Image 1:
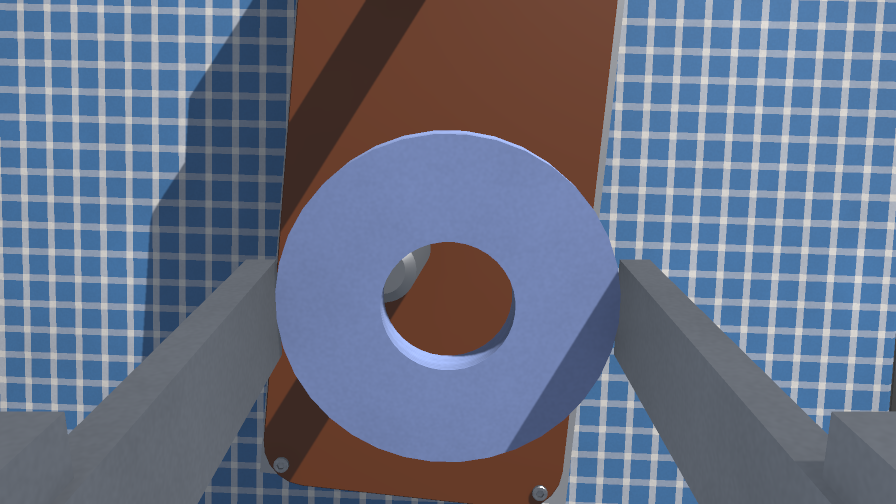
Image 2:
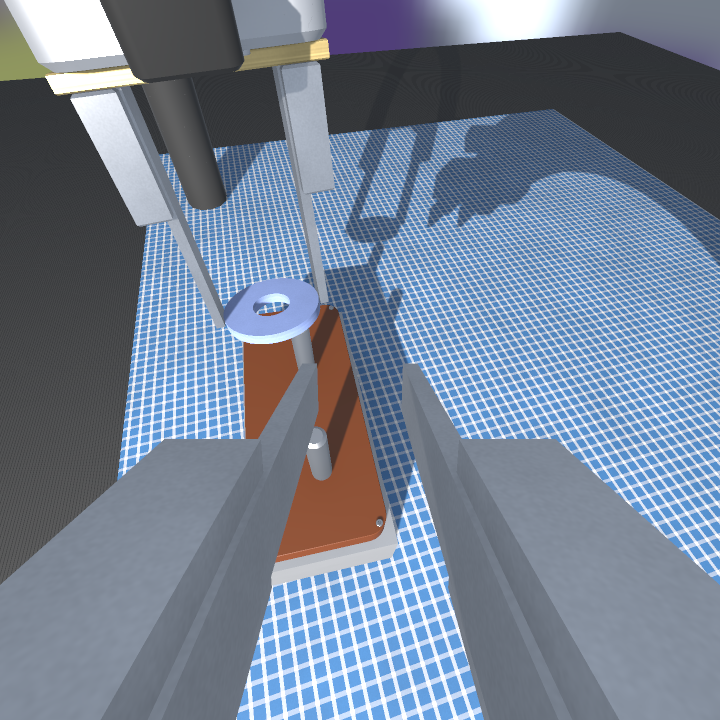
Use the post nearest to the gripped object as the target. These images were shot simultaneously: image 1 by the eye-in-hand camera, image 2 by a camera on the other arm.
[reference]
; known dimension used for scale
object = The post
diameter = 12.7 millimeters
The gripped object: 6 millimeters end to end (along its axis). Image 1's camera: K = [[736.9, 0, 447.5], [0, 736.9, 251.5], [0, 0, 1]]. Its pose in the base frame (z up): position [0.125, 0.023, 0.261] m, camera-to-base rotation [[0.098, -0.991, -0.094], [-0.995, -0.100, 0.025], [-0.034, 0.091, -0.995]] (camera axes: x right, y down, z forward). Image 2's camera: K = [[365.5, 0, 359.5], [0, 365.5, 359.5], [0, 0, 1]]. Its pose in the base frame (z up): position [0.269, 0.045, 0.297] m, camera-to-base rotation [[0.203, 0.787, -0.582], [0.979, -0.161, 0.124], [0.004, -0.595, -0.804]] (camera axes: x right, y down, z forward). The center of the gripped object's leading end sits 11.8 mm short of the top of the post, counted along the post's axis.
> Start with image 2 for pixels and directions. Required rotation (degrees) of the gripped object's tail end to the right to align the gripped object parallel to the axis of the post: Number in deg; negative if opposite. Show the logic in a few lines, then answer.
Leading end at (274, 312)
10 mm back along its center line: (270, 299)
If it were straight, that would be at (270, 301)
The difference has a component of 0.6 px to the left
At about 1.72 px/mm, that's 0.6 / 1.72 = 0.3 mm
Its tail end leans asin(0.3 / 10) = 2° that way, so its leading end points to the right
Final answer: +2

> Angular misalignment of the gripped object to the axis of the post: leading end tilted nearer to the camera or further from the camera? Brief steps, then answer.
Leading end at (274, 312)
10 mm back along its center line: (270, 299)
If it were straight, that would be at (270, 301)
The difference has a component of 1.9 px further from the camera
At about 1.17 px/mm, that's 1.9 / 1.17 = 1.6 mm
Its tail end leans asin(1.6 / 10) = 9° that way, so its leading end points nearer to the camera
Final answer: Nearer

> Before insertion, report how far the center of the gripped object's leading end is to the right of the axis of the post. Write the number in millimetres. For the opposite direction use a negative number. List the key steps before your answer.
Leading end at (274, 312), post at (298, 324)
Gap along the axis ≈ 11.8 mm
Pushed straight on, it lands at (277, 325)
Its miss has a component of 20.6 px to the left
Scale that way ≈ 1.58 px/mm
Offset = 20.6 / 1.58 = 13.0 mm
Final answer: -13.0

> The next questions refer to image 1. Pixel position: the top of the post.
(382, 271)

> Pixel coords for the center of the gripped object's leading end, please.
(448, 295)

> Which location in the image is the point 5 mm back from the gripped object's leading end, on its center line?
(448, 304)

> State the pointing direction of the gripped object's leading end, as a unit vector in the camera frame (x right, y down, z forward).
[0.00, -0.25, 0.97]

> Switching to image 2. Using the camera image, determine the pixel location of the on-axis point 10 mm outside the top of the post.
(296, 313)

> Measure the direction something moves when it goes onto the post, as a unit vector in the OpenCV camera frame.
[0.00, 0.60, 0.80]

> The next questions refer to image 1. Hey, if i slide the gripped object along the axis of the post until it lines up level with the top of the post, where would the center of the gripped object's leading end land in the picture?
(450, 286)
